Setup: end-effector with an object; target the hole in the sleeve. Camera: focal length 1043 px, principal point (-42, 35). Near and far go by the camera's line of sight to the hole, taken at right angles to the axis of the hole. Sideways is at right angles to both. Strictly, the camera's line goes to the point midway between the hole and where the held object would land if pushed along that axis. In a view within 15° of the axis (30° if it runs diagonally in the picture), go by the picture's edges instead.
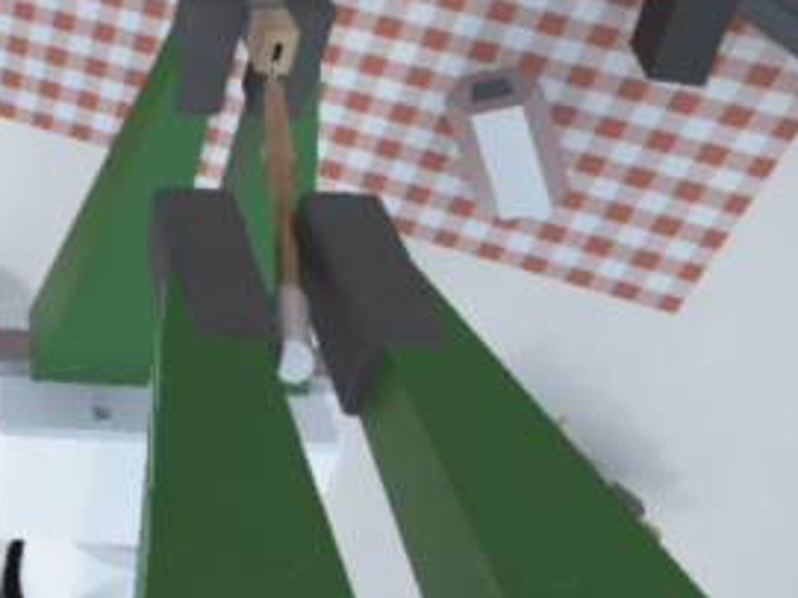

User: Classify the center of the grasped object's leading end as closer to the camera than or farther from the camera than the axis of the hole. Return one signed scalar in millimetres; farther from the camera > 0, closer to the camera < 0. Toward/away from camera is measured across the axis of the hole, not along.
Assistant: 0.9

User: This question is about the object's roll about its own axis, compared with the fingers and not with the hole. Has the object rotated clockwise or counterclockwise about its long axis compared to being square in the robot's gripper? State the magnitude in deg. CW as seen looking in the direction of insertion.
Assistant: Unclear from this view: probably between 6° clockwise and 34° counterclockwise. A closer look or another angle would help.

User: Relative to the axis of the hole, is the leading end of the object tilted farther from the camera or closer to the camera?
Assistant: Farther

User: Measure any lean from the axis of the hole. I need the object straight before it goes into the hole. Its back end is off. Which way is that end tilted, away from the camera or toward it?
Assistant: Toward the camera.

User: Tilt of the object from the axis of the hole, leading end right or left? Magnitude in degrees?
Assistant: Right, 8°

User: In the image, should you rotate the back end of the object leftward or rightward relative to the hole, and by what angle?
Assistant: Rightward, 8°

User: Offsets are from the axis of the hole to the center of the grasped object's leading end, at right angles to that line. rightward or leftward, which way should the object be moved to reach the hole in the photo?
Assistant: rightward

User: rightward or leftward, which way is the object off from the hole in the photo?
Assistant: leftward

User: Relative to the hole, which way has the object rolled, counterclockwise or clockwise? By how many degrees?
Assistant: Hard to tell from this view: somewhere between 12° clockwise and 28° counterclockwise. A closer look or another angle would help.
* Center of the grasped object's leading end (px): (272, 73)
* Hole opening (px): (277, 52)
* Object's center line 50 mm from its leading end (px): (283, 222)
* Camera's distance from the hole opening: 20.2 cm
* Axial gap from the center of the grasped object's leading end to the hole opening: 4.2 mm
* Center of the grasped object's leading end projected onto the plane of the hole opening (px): (267, 60)
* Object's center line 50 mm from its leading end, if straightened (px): (358, 267)
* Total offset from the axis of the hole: 2.4 mm
